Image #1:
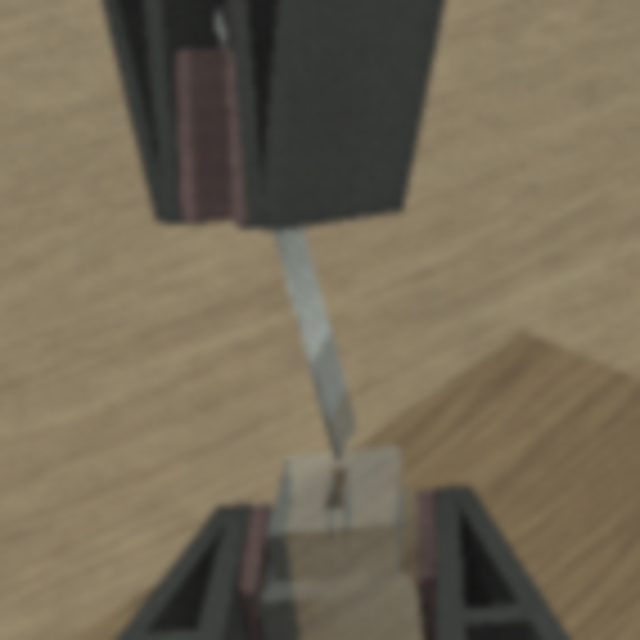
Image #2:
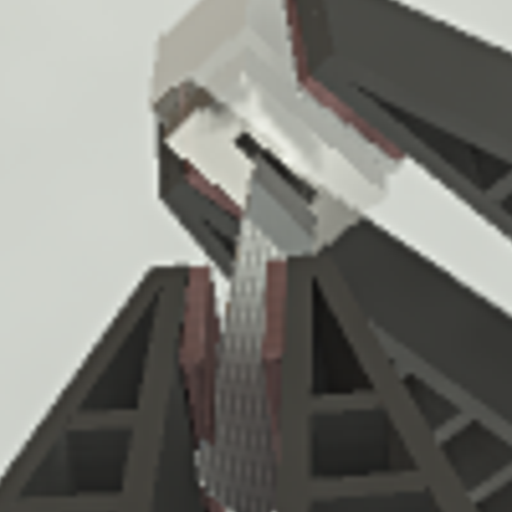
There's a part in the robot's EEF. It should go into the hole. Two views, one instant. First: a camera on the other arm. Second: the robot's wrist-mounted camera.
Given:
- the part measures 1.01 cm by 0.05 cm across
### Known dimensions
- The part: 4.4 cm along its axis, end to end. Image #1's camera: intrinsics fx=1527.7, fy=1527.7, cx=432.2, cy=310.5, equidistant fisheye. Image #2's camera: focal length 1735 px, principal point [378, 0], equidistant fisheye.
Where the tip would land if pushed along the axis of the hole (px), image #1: [351, 486]
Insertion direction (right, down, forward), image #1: [0.10, 0.96, 0.25]
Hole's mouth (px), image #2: [276, 169]
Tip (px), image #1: [346, 441]

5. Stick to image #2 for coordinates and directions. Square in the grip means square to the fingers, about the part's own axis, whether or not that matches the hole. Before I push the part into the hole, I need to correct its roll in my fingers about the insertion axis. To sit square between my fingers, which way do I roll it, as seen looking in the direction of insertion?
Clockwise

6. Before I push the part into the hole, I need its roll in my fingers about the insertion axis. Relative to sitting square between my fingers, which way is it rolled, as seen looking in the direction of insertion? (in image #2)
Counterclockwise

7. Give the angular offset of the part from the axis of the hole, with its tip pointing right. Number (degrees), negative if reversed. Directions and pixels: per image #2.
5.8

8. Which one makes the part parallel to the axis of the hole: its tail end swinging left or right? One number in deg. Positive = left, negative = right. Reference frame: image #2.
-5.8
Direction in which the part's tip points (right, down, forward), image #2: [0.06, -0.55, 0.84]
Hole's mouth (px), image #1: [337, 487]
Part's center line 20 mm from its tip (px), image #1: [294, 251]
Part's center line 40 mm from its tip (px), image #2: [238, 473]
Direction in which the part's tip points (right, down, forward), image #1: [0.24, 0.94, 0.24]

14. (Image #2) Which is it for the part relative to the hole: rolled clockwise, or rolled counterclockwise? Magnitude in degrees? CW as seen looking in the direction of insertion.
Clockwise, 6.6°

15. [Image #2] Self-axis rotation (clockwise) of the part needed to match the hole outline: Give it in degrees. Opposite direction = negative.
-6.6
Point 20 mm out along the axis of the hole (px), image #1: [313, 296]
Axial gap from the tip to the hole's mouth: 4.8 mm

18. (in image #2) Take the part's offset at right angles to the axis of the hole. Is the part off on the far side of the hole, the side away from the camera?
No

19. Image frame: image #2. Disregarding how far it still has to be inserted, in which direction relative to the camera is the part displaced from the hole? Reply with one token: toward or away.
toward
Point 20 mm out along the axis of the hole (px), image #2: [274, 280]

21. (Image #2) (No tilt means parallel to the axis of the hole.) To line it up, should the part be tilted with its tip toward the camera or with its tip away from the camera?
Tilt it 5.8° with its tip away from the camera.

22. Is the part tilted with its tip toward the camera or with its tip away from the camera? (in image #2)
It's tilted 5.8° with its tip toward the camera.
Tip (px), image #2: [286, 186]
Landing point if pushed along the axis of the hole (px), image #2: [286, 161]

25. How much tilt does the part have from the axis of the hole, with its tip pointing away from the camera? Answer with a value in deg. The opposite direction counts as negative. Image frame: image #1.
-0.8
